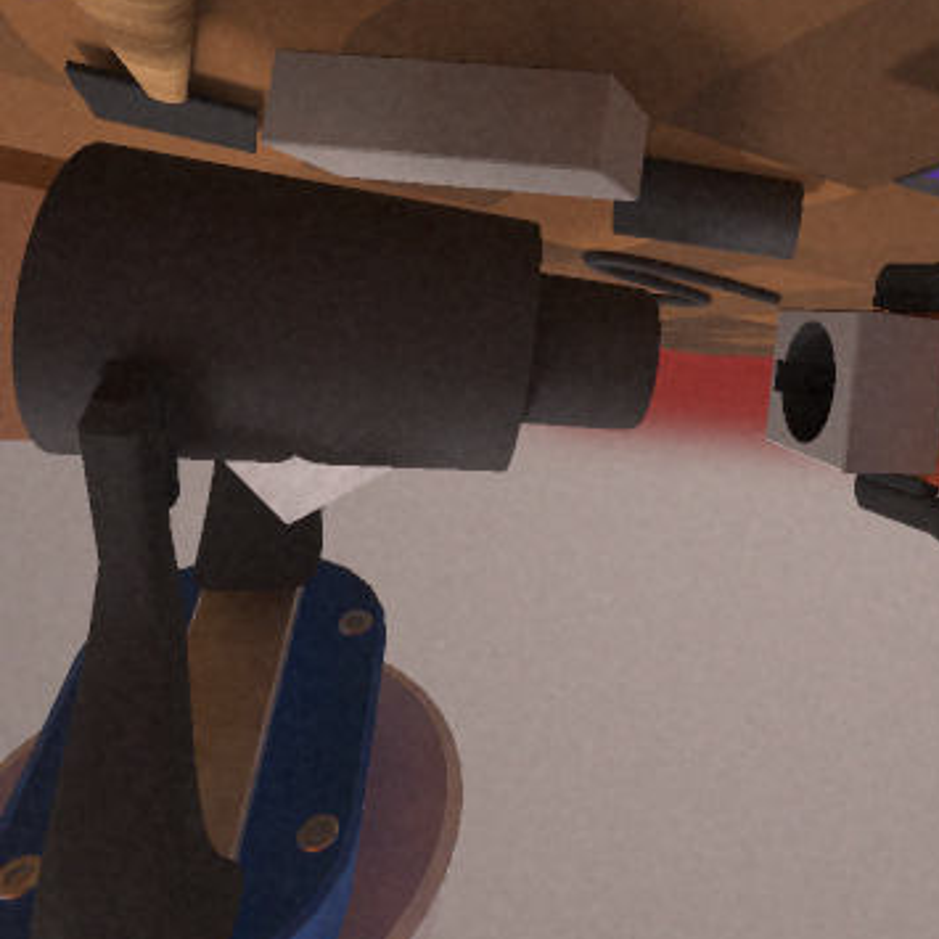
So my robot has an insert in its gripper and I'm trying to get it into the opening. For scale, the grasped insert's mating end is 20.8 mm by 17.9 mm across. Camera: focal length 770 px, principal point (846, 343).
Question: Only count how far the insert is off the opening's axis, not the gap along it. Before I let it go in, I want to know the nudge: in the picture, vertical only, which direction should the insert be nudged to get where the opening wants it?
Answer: Down
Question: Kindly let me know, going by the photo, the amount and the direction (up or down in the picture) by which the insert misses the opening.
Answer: Up, 1.2 mm
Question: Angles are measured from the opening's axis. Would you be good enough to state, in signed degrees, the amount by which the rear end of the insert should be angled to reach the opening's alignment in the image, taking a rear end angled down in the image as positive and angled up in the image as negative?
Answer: +2°
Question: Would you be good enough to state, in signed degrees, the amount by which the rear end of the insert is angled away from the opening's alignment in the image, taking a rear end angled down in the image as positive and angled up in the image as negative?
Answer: -2°
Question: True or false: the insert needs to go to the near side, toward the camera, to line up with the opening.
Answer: False
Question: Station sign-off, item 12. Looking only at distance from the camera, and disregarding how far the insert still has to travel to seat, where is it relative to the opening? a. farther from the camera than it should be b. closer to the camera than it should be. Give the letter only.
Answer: b
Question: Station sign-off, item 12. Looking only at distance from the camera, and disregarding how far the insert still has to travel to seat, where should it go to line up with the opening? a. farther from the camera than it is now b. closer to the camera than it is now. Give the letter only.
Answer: a
